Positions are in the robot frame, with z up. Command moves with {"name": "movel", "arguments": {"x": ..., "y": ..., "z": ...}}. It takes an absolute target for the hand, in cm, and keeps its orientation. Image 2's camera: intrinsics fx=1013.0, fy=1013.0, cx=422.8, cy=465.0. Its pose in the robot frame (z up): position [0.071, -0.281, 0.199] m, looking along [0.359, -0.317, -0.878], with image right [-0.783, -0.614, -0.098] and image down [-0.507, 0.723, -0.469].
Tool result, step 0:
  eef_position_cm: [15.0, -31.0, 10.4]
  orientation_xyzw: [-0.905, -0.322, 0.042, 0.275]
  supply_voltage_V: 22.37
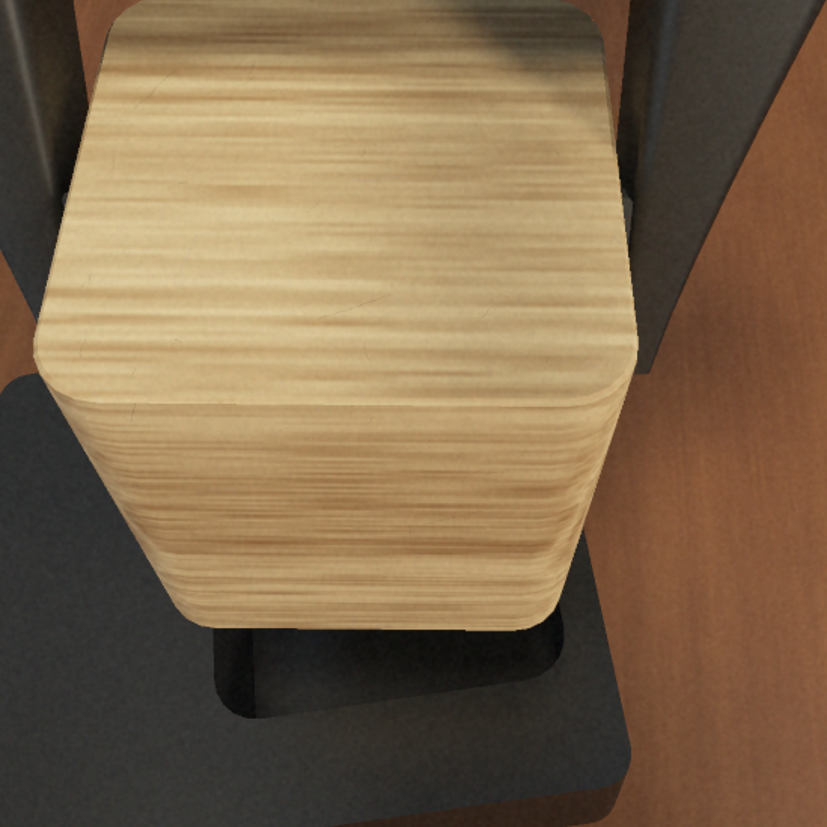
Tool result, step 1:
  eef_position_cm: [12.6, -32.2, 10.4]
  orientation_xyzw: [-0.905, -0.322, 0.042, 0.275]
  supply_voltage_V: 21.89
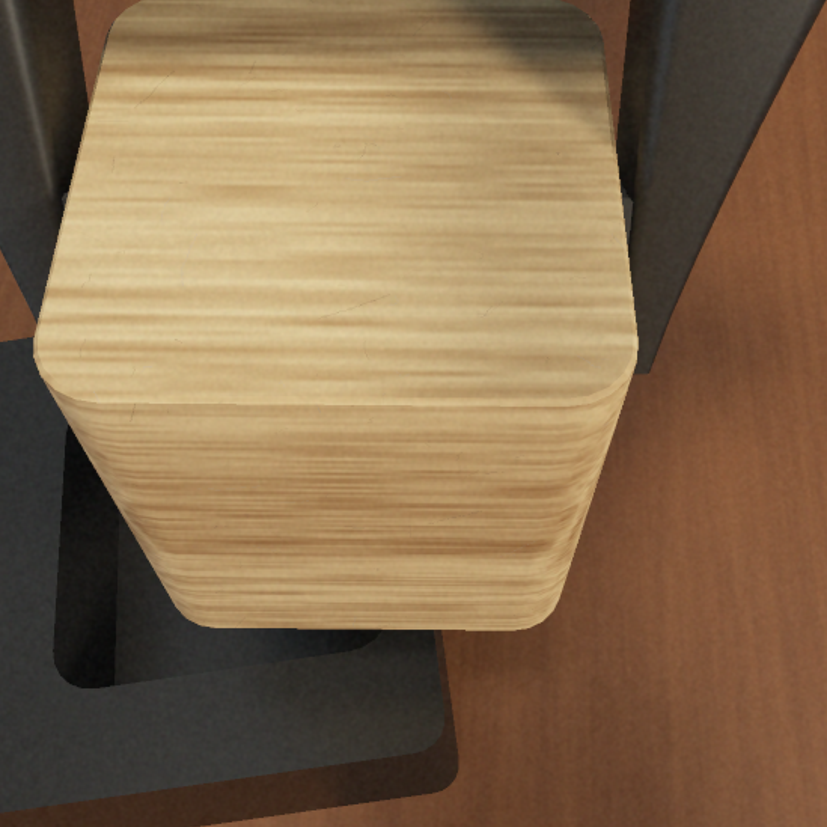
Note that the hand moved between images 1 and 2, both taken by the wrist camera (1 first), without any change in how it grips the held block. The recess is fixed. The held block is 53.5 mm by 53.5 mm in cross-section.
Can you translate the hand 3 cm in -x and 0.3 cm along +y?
{"name": "movel", "arguments": {"x": 9.6, "y": -31.9, "z": 10.4}}

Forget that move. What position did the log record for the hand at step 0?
[15.0, -31.0, 10.4]

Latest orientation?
[-0.905, -0.322, 0.042, 0.275]
